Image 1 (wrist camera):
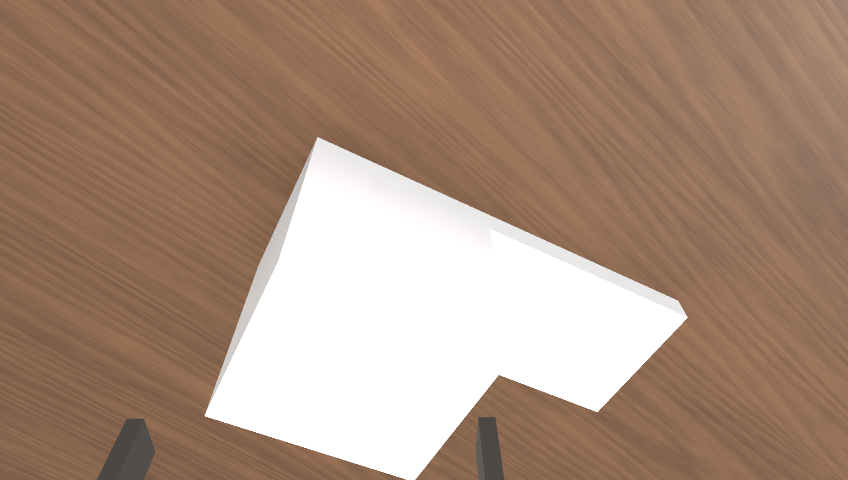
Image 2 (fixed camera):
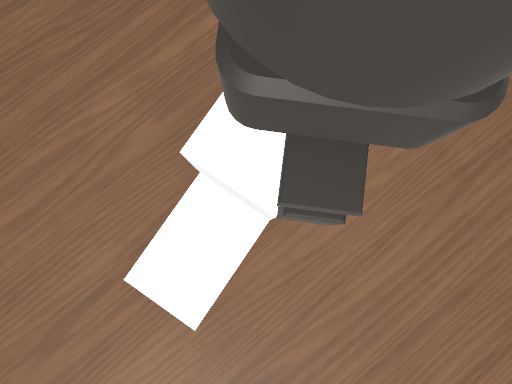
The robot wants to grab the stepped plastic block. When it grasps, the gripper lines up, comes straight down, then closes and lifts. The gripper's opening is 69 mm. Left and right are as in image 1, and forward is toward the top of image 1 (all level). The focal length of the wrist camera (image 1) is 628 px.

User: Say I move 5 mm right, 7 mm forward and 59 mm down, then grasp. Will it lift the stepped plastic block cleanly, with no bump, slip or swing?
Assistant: No.

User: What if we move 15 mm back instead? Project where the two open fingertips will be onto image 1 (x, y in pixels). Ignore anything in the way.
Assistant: [167, 477] and [473, 475]

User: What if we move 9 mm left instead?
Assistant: [110, 432] and [436, 431]
